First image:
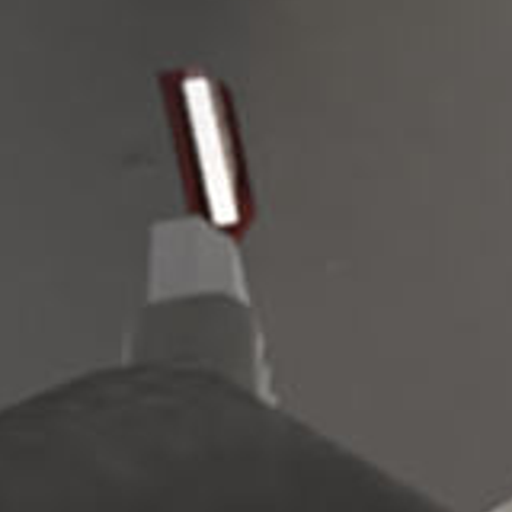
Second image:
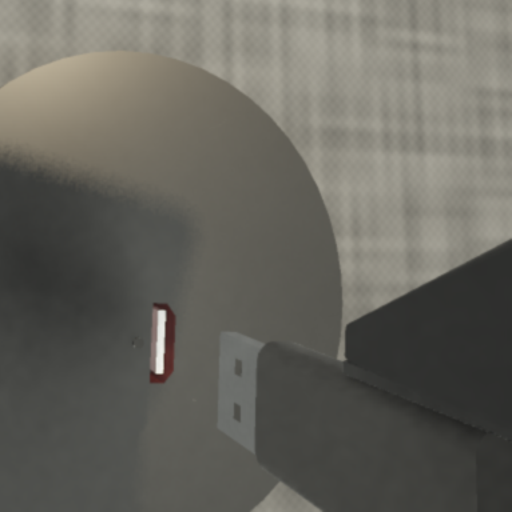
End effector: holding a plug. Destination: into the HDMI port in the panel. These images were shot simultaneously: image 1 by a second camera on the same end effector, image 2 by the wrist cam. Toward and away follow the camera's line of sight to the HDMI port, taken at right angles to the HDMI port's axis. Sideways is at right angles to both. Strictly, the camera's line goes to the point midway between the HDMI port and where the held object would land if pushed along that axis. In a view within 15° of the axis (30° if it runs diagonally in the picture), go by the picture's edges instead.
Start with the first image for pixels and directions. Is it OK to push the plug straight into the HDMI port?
Yes. It's lined up and straight, so push it straight in.
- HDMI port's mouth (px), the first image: (210, 158)
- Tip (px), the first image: (213, 317)
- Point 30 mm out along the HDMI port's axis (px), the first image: (212, 464)
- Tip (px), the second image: (230, 378)
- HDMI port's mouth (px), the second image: (163, 343)
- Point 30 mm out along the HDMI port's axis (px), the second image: (296, 414)
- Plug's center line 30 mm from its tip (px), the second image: (446, 495)
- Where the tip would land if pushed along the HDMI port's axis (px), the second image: (163, 342)
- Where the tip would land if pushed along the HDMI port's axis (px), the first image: (212, 157)
